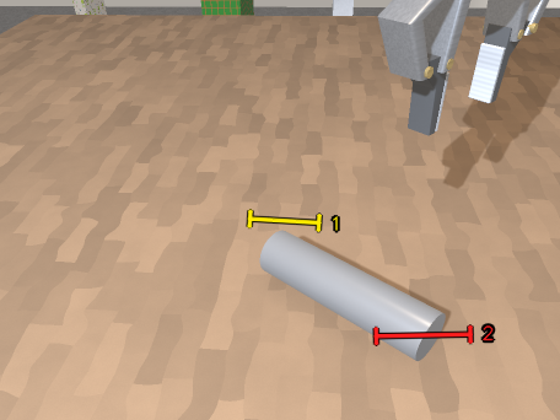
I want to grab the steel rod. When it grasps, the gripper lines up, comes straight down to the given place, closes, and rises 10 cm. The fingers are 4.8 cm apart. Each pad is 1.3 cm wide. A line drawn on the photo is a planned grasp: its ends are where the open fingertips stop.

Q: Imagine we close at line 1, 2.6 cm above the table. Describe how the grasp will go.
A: The fingers miss it, and close on air.
